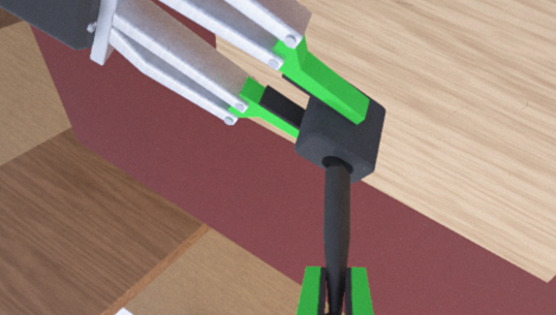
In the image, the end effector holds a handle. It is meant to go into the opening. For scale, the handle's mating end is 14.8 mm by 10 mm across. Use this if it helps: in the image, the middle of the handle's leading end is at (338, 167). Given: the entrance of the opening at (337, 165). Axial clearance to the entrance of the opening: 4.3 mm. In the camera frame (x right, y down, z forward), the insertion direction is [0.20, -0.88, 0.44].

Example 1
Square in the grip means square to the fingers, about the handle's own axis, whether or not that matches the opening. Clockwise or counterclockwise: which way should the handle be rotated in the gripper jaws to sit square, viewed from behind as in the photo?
Clockwise
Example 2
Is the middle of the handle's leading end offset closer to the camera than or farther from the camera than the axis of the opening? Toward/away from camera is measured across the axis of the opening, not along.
Closer
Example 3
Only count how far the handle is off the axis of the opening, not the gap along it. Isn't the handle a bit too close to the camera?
Yes
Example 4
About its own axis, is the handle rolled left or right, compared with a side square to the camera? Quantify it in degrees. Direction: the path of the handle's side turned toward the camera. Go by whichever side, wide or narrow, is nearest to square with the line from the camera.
Left, 26°
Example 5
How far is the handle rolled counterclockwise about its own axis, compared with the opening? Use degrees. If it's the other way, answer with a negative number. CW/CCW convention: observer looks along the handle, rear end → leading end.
-29
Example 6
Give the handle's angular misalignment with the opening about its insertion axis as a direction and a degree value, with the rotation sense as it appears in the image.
clockwise 29 deg
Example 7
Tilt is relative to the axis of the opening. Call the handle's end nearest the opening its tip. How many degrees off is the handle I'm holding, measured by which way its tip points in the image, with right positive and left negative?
-10°
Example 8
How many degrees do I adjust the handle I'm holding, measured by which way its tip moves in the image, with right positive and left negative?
10°
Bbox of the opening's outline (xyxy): [321, 155, 353, 175]
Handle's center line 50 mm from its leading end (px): (336, 265)
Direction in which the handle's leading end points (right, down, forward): [0.02, -0.90, 0.44]
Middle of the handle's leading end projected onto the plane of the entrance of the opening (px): (339, 160)
